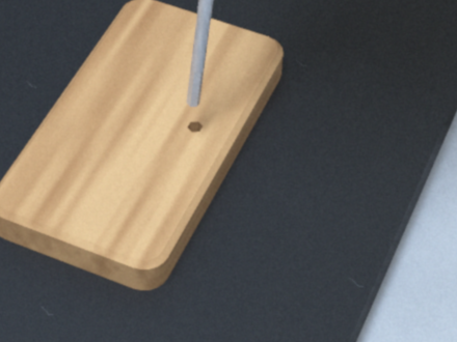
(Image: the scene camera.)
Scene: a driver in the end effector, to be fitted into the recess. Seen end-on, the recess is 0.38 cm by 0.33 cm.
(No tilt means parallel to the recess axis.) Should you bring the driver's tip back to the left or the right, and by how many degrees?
The right, 4°

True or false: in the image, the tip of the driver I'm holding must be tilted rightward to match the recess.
True

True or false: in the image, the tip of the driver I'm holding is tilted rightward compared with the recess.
False

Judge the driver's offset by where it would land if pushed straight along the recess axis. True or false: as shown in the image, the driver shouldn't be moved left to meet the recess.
True

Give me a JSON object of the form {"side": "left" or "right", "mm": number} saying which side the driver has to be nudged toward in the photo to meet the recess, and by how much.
{"side": "right", "mm": 1}

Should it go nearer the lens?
No

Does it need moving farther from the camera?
Yes.

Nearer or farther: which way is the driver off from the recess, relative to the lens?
Nearer

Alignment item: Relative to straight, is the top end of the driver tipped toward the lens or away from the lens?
The top end is tipped 9° away from the lens.

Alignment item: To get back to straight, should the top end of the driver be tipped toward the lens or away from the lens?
The top end should be tipped 9° toward the lens.

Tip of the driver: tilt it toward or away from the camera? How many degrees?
Away, 9°
